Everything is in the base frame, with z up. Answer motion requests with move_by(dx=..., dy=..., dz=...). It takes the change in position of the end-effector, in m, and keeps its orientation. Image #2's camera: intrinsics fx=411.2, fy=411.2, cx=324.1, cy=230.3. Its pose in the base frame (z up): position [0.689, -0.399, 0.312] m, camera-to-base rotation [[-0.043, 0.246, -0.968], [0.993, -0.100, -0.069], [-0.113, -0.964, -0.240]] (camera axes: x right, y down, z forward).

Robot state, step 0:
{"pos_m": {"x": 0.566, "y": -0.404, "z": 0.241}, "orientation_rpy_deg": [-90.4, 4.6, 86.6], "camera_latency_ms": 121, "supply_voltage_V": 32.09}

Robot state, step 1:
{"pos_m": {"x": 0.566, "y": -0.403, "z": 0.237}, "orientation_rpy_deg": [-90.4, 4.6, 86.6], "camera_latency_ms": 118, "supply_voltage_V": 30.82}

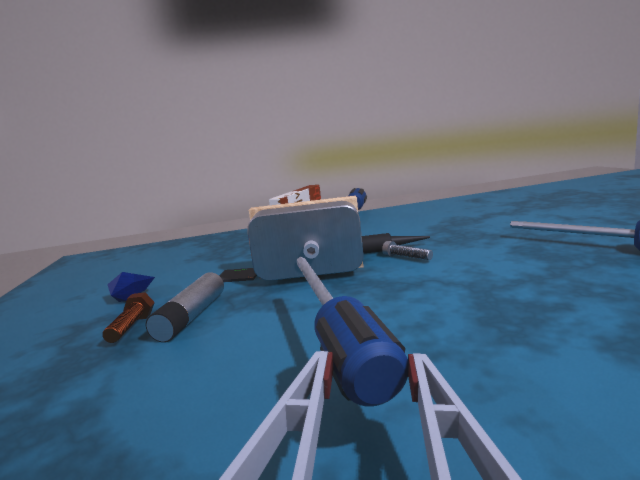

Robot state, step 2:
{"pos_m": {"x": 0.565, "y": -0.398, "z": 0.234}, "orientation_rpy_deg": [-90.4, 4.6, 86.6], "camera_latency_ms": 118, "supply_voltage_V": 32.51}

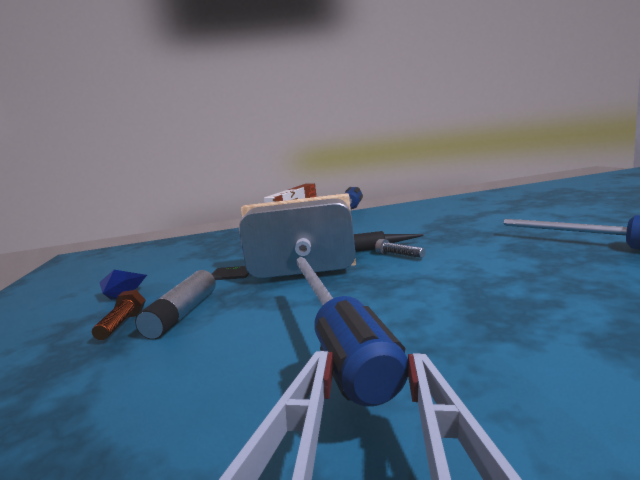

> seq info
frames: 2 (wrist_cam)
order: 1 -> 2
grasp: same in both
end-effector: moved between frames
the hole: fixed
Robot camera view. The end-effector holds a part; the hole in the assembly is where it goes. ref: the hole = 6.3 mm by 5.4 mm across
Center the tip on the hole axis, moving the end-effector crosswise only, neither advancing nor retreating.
move_by(dx=0.000, dy=0.000, dz=-0.002)
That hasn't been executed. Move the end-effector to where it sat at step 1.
move_by(dx=0.001, dy=-0.005, dz=0.003)
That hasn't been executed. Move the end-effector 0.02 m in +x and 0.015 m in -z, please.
move_by(dx=0.020, dy=0.000, dz=-0.015)
